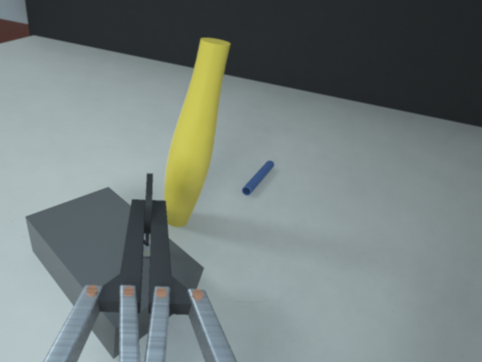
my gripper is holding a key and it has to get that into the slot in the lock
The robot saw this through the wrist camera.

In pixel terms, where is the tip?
(147, 242)
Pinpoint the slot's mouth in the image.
(145, 242)
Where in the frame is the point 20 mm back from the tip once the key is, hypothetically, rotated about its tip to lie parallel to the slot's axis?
(150, 218)
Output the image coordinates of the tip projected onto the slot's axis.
(145, 241)
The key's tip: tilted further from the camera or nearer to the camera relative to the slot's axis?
further
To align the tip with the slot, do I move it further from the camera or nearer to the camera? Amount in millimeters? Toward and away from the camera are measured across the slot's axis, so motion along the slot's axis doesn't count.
1 mm further
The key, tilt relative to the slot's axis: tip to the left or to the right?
right
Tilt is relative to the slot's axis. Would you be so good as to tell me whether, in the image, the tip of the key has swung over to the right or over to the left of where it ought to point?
It has swung 4° over to the right.
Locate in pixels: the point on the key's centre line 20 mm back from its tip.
(148, 220)
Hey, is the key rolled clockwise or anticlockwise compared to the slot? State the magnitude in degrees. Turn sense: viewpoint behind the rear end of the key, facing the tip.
Hard to tell from this view: probably between 71° clockwise and 36° clockwise. I'd look again from closer, or from another side.
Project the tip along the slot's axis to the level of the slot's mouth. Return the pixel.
(146, 243)
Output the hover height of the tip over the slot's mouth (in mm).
1
